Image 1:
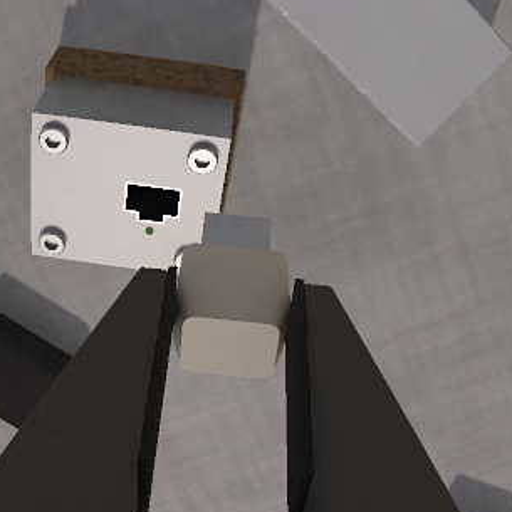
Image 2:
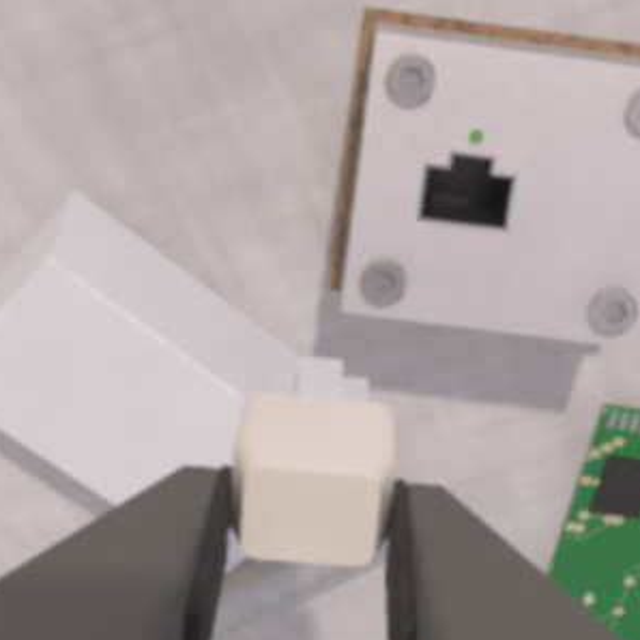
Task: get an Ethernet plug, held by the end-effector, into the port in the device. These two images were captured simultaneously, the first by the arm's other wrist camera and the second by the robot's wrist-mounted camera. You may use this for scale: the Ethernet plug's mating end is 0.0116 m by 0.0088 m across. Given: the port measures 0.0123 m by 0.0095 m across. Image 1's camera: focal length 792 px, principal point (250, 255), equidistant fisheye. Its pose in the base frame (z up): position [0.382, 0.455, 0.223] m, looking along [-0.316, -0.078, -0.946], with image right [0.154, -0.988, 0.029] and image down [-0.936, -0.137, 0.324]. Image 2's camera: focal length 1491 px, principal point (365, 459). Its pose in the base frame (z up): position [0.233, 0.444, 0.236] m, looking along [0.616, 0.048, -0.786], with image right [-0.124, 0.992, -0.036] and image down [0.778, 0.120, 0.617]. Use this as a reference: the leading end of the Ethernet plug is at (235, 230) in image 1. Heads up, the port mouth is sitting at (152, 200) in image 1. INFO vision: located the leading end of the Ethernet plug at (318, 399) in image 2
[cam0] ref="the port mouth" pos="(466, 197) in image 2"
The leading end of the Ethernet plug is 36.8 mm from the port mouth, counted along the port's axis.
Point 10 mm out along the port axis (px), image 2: (471, 210)
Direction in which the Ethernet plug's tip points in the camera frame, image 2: [0.00, -0.41, 0.91]
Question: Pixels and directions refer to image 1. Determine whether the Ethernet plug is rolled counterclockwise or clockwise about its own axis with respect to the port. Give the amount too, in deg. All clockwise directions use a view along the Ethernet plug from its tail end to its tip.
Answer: 2.5 deg counterclockwise
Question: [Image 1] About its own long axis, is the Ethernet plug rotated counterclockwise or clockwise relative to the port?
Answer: Counterclockwise
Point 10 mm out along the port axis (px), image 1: (147, 224)
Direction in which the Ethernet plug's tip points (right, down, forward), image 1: [0.02, -0.54, 0.84]
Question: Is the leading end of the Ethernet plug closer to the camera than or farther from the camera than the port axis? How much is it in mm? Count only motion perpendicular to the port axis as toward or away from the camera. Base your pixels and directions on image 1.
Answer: 20.8 mm closer
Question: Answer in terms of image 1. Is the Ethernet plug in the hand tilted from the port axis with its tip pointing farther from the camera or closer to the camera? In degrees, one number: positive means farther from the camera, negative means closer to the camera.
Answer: +3.9
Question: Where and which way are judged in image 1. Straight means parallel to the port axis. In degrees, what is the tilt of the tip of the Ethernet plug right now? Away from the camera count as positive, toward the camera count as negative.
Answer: +3.9°
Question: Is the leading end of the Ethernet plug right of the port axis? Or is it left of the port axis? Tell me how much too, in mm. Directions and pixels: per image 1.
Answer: 17.5 mm right
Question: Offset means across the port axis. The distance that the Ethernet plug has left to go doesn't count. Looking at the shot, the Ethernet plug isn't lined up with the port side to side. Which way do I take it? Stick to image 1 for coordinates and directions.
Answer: Left
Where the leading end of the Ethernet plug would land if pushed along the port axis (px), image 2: (325, 322)
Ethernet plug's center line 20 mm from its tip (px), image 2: (313, 465)
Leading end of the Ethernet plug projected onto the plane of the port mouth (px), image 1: (241, 133)
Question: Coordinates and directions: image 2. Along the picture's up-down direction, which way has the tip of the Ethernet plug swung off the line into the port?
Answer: Upward
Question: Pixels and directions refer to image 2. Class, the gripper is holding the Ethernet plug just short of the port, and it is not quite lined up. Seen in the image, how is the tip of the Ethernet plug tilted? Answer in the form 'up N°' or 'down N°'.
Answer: up 3.9°
